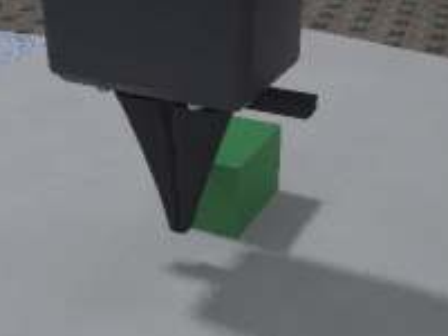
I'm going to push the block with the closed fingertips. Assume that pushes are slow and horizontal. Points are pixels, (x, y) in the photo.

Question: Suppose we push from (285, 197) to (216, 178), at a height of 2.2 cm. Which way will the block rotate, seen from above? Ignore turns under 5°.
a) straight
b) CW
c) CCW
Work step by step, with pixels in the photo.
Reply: In the photo, it goes mostly left.
The center of mass is at (232, 174). Projected to the push's height, it's at (232, 162).
The push's line passes below the center of mass.
Pushing left, below the center of mass, turns it clockwise.
Answer: b
